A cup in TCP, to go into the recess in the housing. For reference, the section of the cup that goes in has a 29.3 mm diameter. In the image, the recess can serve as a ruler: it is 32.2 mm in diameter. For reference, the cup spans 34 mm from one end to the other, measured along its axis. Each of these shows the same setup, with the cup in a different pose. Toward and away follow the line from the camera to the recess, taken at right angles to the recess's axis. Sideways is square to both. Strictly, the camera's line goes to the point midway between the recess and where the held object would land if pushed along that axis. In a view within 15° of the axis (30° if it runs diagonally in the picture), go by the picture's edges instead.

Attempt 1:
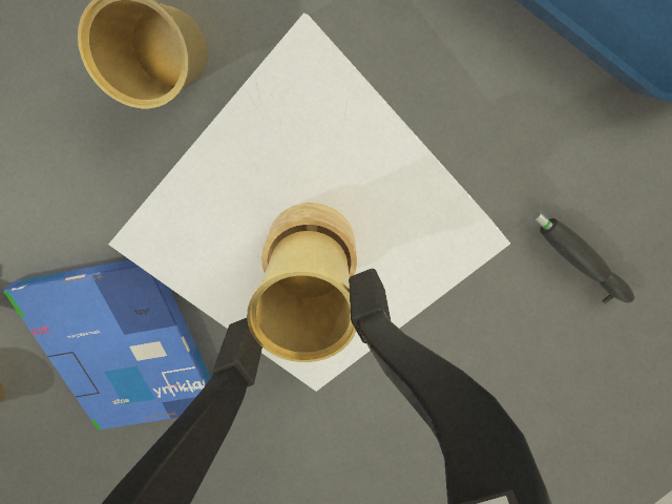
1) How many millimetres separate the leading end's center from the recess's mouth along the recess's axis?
2 mm

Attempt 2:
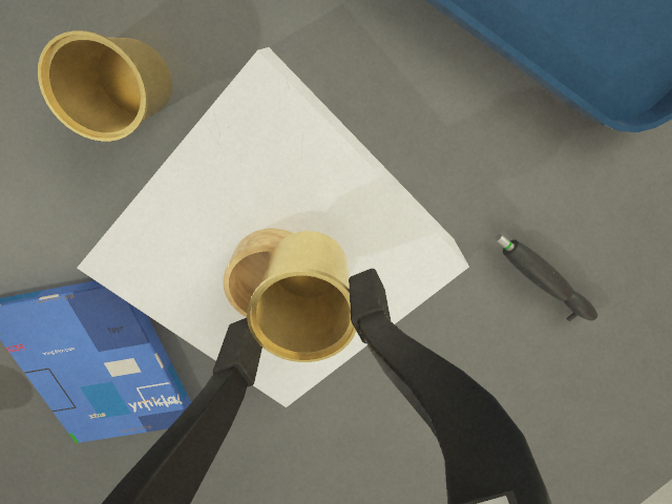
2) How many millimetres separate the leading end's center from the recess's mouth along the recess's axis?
2 mm

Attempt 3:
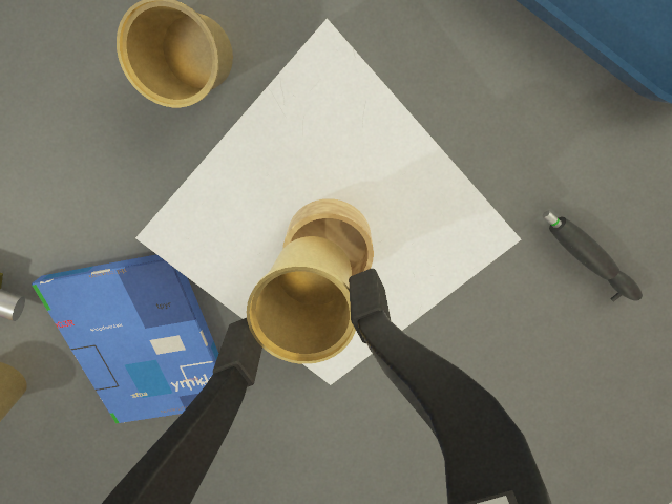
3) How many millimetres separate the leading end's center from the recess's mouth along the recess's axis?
10 mm

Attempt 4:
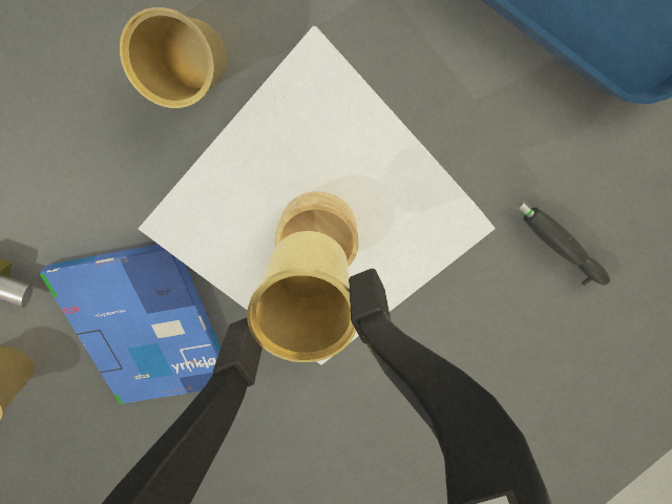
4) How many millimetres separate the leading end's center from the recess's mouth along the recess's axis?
26 mm

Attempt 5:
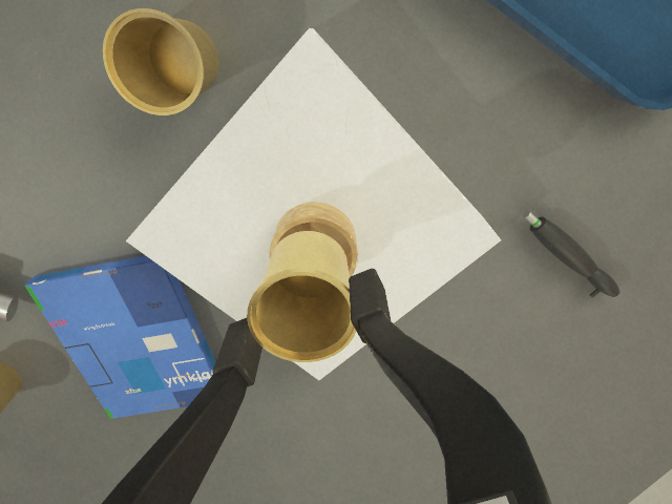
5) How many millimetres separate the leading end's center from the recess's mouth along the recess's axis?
15 mm

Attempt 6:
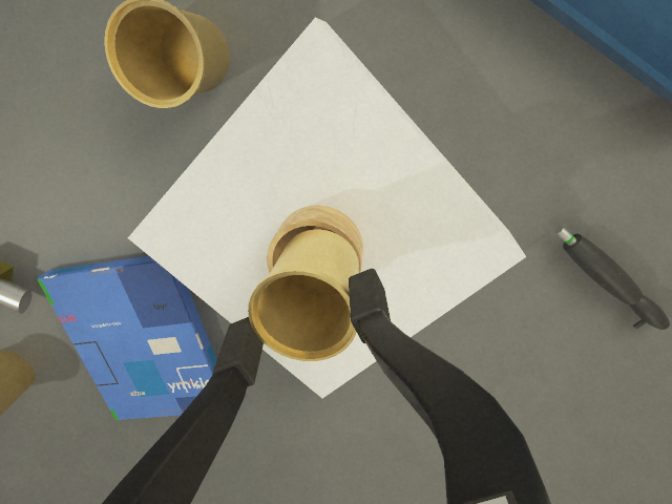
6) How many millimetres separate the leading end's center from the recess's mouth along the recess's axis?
2 mm

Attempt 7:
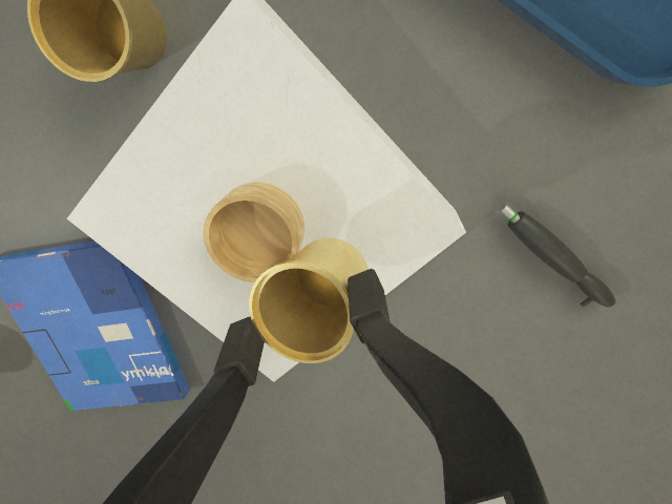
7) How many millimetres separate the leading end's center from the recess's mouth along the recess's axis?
3 mm

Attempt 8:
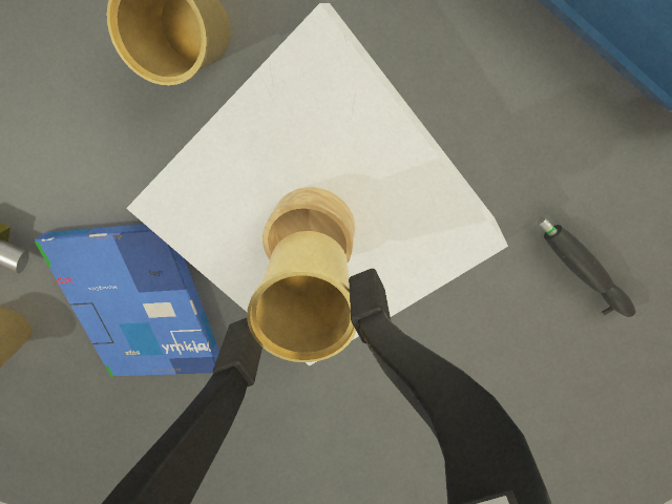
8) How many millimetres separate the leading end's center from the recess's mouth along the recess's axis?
13 mm
